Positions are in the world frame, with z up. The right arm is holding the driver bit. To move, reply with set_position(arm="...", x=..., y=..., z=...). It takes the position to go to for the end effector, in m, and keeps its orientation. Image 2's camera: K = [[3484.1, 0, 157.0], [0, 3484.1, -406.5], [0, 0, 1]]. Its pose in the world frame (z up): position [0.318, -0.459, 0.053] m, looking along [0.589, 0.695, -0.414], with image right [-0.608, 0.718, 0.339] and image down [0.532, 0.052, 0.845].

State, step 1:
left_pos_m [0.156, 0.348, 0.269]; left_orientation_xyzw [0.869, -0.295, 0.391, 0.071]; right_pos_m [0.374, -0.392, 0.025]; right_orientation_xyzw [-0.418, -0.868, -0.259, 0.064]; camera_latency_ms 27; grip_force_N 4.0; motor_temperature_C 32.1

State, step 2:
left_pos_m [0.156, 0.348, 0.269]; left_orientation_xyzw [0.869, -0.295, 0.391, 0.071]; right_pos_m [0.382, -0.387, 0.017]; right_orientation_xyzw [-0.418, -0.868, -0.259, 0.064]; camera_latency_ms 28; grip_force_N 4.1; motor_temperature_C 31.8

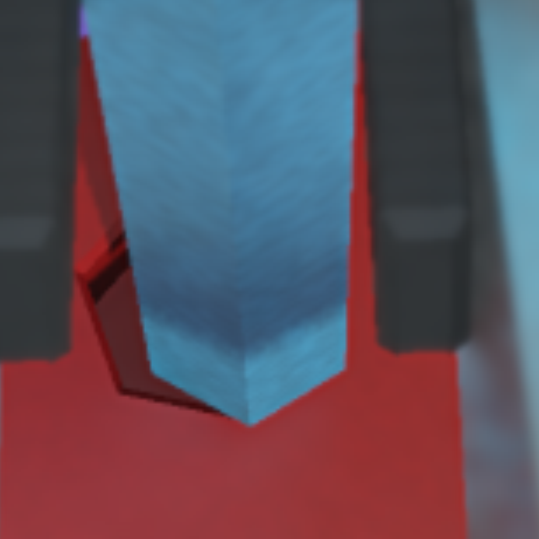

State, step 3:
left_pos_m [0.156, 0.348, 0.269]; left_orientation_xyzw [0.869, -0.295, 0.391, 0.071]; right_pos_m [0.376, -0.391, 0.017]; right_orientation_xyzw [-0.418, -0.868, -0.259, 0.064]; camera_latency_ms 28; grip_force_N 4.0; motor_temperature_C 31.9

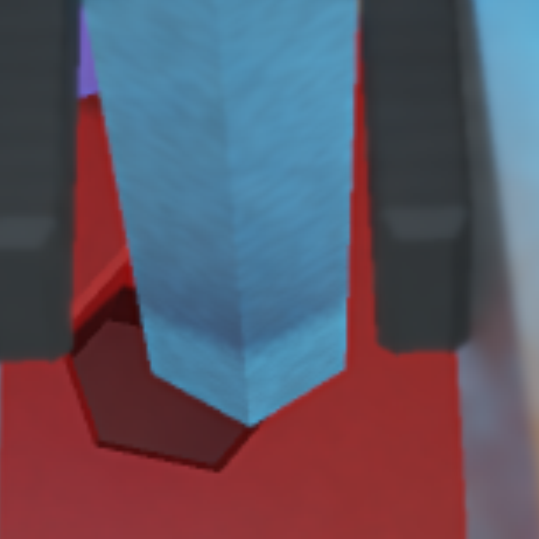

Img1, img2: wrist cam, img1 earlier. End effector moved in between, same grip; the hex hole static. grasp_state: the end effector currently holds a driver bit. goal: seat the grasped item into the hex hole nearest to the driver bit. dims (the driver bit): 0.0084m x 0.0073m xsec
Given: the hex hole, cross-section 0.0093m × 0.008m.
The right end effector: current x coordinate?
0.376 m
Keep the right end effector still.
set_position(arm="right", x=0.376, y=-0.391, z=0.017)
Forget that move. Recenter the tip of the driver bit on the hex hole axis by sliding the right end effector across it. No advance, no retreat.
set_position(arm="right", x=0.377, y=-0.392, z=0.015)
